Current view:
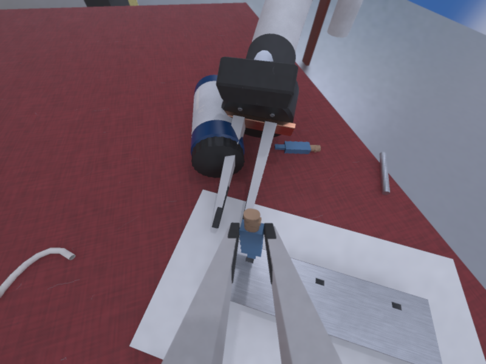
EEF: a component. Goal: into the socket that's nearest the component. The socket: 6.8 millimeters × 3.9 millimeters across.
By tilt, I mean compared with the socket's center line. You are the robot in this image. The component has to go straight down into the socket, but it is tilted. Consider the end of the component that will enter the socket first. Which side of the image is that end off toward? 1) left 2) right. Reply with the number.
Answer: 2
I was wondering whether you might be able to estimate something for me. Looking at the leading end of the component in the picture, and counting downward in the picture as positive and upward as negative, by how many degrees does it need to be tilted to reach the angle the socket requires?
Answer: -11°
